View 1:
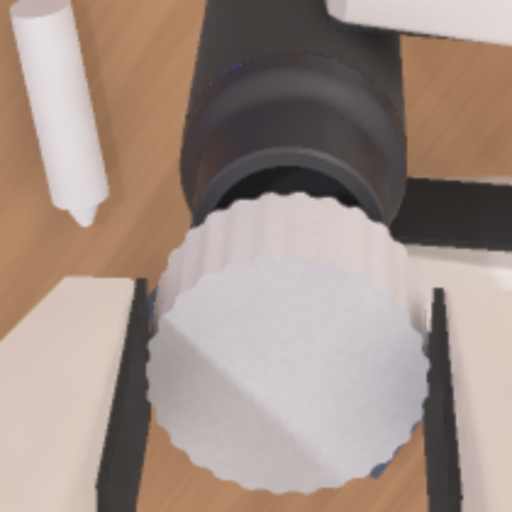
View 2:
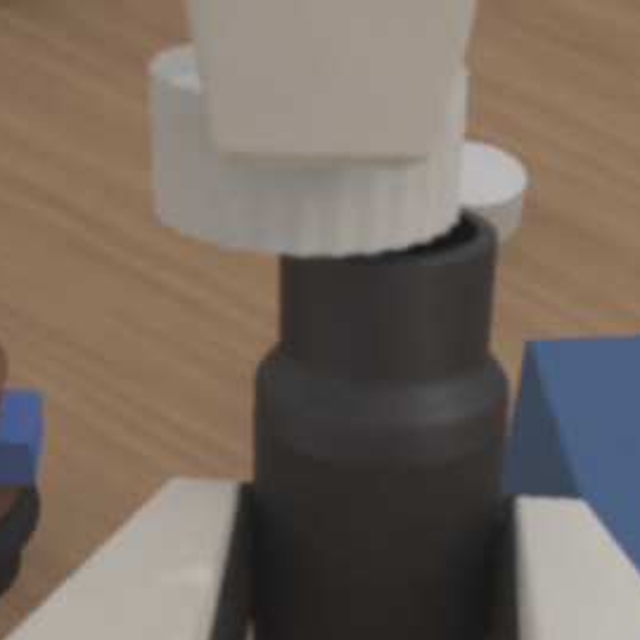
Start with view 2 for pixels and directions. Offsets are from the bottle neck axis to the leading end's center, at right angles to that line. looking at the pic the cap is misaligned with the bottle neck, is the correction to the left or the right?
to the right
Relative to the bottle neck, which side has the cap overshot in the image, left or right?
Left
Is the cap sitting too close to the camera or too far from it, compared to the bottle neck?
Too close
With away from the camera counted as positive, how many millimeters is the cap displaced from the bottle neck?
-0.7 mm
